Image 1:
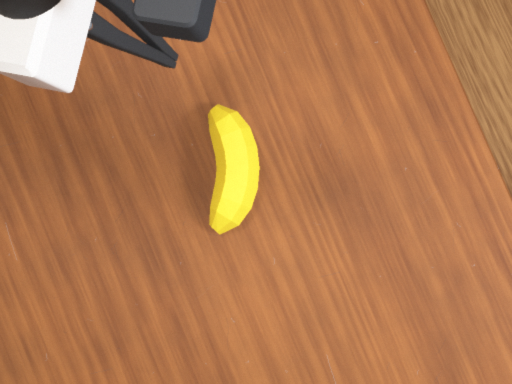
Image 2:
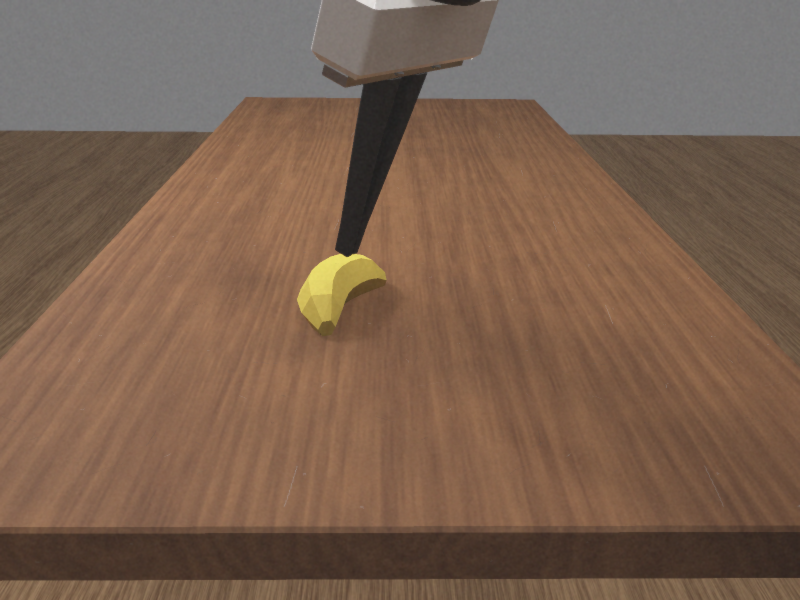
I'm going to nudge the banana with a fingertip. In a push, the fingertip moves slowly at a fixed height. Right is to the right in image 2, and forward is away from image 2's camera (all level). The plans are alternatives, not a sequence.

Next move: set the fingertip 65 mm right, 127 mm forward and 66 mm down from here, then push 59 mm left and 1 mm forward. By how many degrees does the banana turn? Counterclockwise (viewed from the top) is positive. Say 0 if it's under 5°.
15

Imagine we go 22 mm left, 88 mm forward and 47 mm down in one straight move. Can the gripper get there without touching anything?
No
